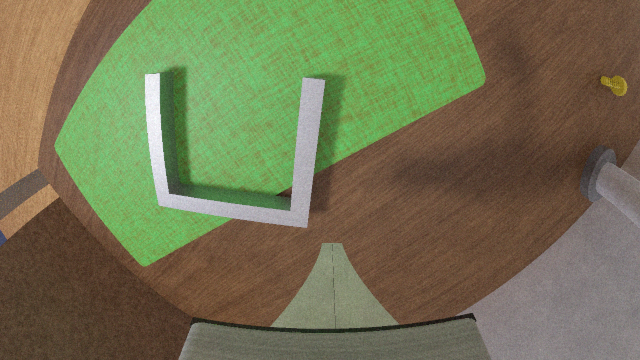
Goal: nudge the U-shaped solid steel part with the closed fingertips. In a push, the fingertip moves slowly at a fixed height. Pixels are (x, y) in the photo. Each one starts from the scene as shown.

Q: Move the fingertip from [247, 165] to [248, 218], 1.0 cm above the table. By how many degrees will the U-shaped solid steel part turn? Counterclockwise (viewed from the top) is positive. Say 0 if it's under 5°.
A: -6

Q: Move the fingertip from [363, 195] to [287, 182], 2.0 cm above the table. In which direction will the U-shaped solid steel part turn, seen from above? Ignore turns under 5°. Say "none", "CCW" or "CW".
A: none

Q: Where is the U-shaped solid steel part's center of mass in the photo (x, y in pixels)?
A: [227, 166]

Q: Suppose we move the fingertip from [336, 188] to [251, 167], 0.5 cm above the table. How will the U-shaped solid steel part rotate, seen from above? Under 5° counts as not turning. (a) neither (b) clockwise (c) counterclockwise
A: a

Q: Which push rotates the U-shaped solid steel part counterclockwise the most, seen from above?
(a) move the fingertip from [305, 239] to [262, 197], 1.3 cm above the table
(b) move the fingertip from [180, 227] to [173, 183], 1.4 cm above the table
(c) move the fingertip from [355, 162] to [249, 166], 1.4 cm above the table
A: (a)

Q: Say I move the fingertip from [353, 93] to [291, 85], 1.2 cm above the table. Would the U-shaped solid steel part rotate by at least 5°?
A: Yes.
